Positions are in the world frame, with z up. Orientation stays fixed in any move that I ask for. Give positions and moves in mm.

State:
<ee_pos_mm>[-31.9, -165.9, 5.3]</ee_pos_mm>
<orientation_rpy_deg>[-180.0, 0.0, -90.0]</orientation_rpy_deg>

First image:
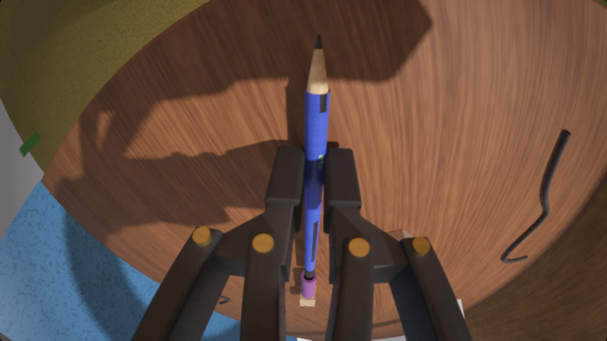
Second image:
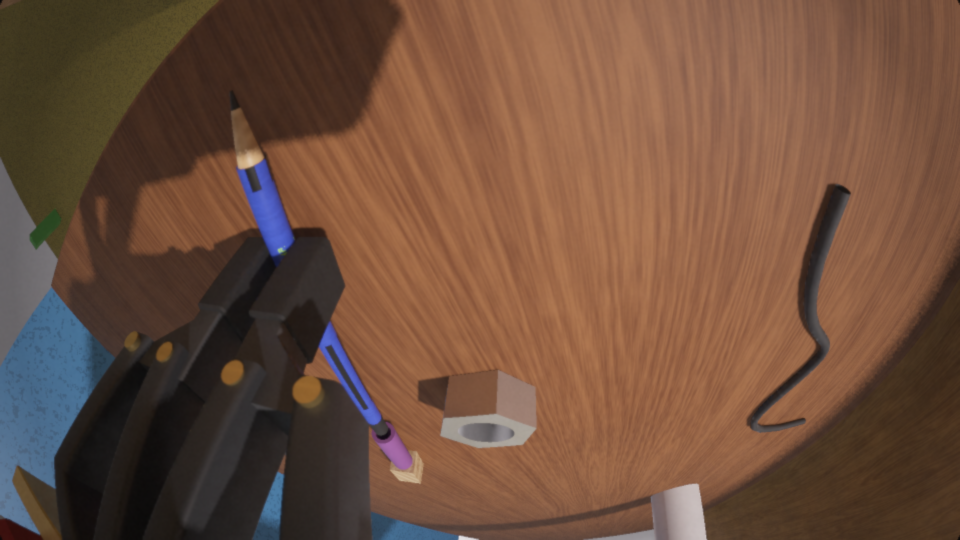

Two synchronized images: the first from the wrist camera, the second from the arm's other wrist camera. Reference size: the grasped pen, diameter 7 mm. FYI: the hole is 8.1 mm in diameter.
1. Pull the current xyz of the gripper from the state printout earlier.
[-31.9, -165.9, 5.3]
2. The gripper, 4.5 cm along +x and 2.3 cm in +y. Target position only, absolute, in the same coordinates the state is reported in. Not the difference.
[13.1, -142.9, 5.3]
